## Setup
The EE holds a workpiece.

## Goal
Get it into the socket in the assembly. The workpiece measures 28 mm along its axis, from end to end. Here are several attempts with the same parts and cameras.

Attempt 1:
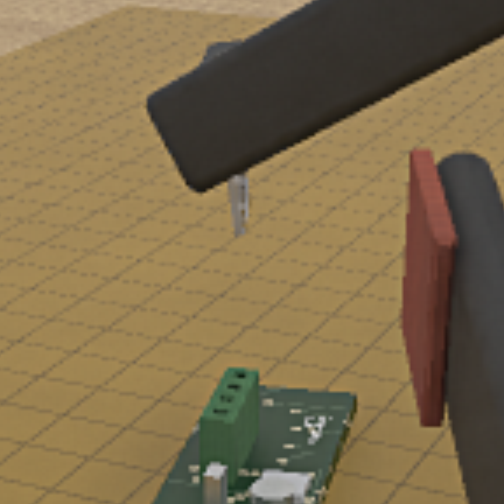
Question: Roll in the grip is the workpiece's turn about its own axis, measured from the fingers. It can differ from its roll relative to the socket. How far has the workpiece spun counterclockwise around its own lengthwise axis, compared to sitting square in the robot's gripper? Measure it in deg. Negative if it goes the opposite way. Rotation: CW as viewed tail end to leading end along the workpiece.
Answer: 23.2

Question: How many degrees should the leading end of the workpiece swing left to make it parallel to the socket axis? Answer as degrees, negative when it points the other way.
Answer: 7.0

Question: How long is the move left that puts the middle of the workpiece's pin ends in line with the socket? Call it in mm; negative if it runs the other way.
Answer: 2

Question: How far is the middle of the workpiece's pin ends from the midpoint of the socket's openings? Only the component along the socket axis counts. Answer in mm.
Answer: 29 mm

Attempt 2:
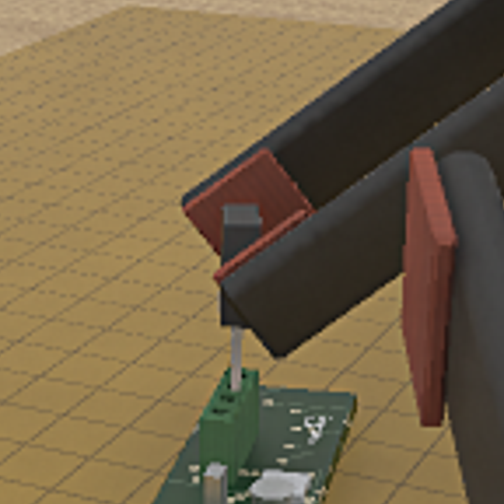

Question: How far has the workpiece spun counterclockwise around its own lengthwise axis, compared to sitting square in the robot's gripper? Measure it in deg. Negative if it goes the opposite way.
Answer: -13.0

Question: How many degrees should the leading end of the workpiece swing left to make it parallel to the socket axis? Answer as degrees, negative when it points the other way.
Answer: -2.8

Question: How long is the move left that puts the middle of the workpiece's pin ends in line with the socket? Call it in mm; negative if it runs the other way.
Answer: 1

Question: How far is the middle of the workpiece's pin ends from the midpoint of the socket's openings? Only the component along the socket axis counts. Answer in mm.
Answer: 2 mm

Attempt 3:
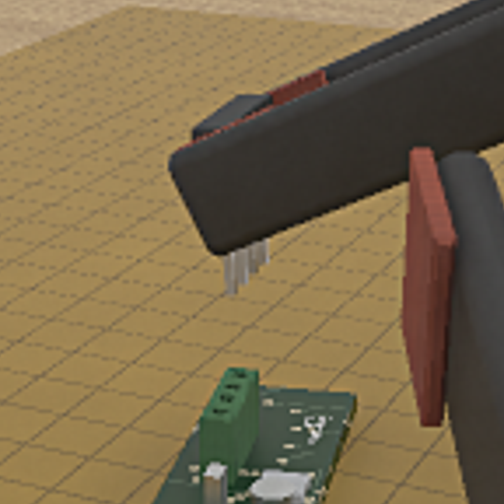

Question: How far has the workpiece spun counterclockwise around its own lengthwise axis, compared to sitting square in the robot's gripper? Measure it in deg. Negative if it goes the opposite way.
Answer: -0.1

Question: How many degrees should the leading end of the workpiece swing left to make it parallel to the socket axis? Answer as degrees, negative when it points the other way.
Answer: 4.7

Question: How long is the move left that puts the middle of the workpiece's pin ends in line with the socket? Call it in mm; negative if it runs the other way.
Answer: 3

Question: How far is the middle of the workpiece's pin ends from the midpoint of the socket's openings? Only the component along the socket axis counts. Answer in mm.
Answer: 22 mm

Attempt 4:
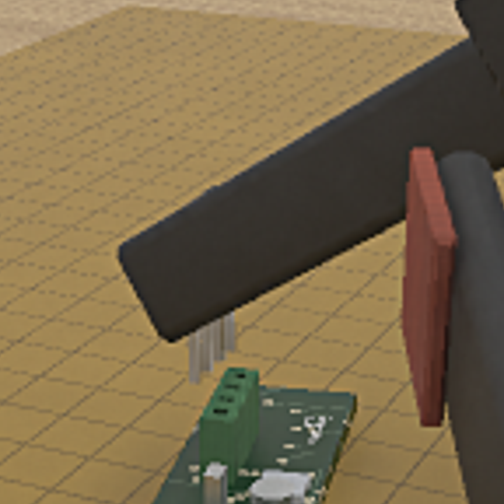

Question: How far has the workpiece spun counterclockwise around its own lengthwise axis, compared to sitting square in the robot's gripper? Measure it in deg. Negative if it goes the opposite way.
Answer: 10.5

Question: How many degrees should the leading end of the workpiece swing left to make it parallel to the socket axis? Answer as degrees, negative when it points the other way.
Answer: 1.5

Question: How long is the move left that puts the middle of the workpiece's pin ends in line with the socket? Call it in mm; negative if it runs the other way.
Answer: -3

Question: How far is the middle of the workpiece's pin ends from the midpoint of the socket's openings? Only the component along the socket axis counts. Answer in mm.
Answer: 6 mm

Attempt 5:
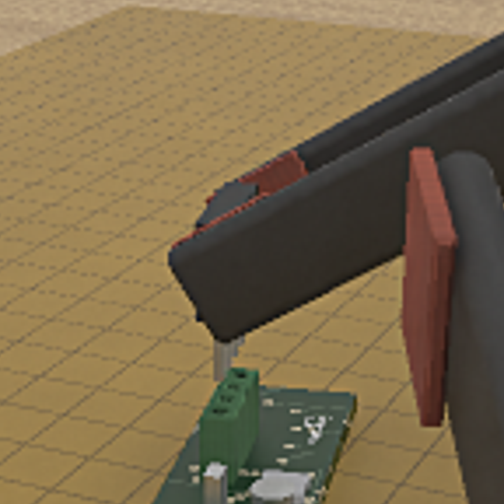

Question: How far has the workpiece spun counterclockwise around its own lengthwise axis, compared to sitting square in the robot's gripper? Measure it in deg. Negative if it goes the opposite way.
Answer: 0.0

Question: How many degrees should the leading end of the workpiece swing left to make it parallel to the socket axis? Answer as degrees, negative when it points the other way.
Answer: 0.0

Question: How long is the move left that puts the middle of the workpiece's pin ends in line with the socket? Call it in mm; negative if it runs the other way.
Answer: 0

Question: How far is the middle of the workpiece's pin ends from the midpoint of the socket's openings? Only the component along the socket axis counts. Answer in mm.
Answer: 6 mm

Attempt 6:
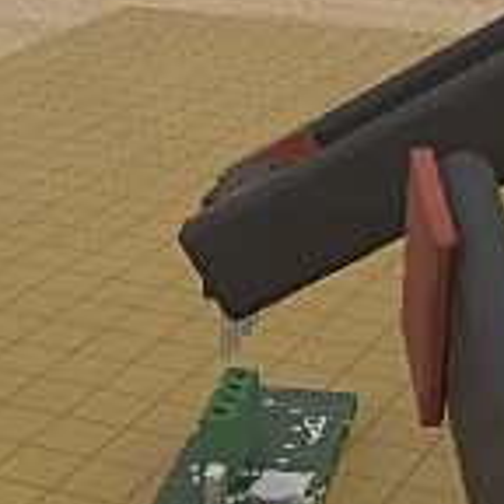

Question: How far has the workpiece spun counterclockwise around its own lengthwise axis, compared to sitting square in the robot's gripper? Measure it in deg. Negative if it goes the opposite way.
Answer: -4.7

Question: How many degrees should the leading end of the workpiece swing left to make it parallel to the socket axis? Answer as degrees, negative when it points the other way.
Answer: -0.1

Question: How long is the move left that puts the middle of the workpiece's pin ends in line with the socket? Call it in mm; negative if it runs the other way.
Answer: 2

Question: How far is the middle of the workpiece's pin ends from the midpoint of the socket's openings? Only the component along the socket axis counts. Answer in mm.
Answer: 9 mm

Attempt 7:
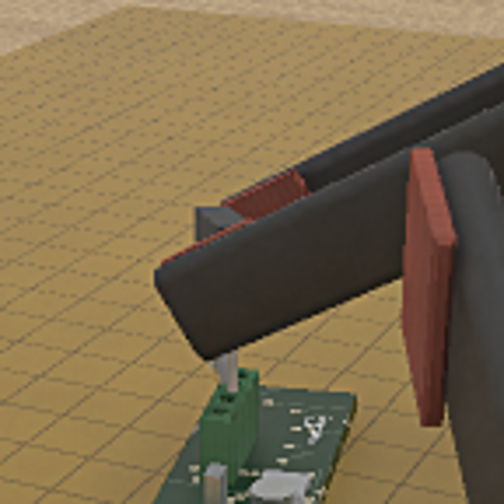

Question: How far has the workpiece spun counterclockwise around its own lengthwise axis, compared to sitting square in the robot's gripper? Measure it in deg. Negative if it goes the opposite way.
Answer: 31.7

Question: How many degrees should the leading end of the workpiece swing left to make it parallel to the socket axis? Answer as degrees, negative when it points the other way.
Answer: -0.4

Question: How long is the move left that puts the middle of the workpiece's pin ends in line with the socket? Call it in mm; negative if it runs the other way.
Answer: -1

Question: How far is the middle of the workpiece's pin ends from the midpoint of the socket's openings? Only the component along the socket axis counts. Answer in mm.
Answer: 2 mm
